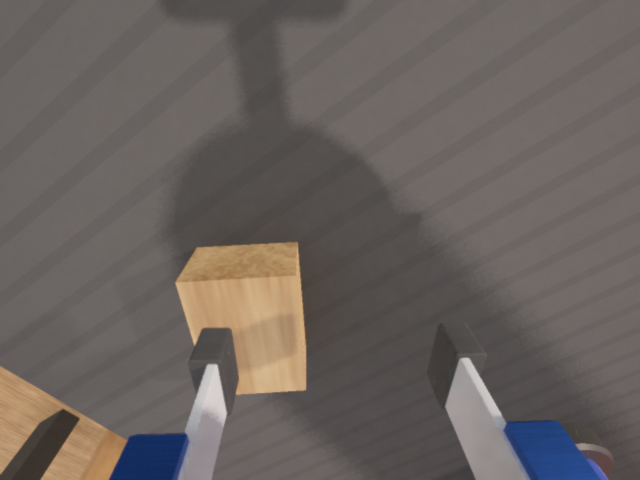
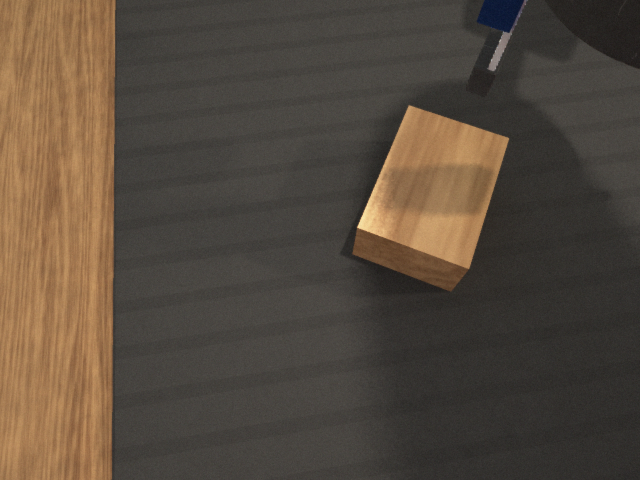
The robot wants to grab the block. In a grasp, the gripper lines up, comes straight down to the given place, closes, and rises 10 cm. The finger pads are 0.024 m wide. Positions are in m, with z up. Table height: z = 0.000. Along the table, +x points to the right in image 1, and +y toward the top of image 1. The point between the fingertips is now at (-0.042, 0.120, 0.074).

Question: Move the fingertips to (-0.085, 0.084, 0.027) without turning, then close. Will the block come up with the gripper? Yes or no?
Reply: Yes
